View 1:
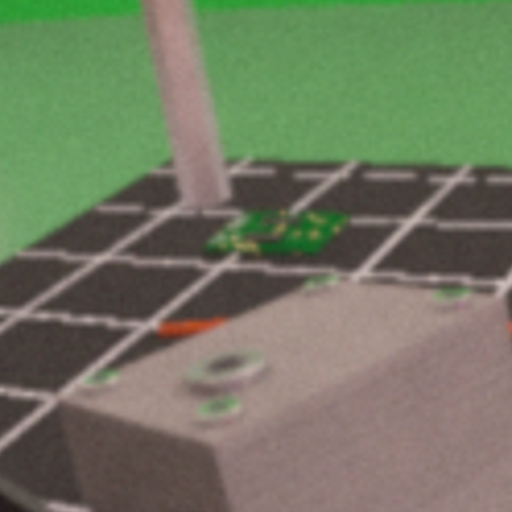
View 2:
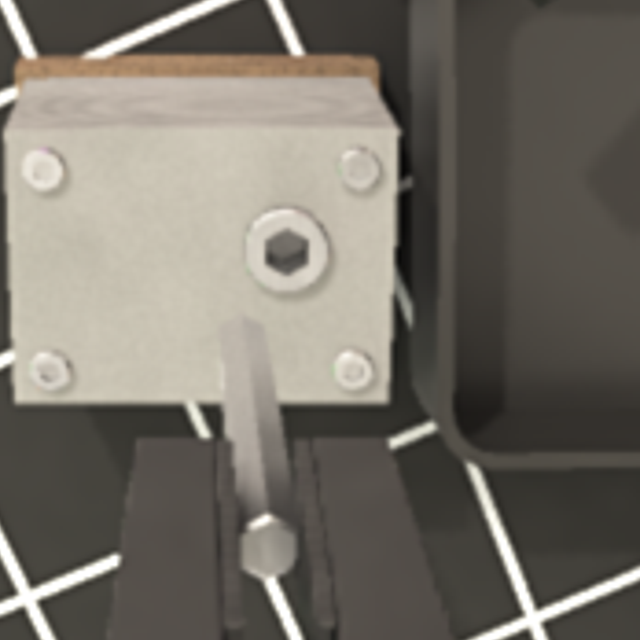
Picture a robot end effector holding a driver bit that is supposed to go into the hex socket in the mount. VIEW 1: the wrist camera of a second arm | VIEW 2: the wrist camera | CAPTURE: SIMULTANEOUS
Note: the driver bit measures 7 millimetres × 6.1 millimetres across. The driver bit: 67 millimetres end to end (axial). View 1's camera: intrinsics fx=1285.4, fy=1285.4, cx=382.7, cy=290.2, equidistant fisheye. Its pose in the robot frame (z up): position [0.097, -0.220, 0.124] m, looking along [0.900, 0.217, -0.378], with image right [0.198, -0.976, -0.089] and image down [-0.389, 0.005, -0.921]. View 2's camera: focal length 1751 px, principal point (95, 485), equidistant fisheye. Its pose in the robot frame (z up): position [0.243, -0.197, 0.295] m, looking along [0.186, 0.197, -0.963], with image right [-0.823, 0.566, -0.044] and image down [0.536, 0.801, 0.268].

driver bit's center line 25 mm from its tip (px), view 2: (249, 401)
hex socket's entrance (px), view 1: (224, 364)
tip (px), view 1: (208, 203)

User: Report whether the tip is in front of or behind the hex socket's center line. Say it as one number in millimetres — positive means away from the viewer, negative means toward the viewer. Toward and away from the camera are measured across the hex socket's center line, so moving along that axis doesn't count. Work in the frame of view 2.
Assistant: +4.2

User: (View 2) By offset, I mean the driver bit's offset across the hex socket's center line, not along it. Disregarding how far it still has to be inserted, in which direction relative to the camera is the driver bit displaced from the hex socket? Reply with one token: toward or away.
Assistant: away
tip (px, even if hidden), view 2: (241, 337)

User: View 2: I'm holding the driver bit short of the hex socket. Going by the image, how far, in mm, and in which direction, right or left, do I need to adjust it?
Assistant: 8.0 mm, right

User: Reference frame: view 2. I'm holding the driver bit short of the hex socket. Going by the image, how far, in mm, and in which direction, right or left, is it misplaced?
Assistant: 8.0 mm, left
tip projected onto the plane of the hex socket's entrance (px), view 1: (240, 342)
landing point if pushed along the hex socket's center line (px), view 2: (235, 288)
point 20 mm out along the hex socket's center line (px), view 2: (296, 295)
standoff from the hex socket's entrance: 21.2 mm
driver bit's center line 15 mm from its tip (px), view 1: (186, 101)

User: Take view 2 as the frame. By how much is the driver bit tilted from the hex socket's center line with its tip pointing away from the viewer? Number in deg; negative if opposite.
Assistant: +2
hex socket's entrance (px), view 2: (286, 252)

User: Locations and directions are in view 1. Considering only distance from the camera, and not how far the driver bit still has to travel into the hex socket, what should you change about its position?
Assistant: Move it closer to the camera

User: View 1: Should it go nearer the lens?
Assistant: Yes
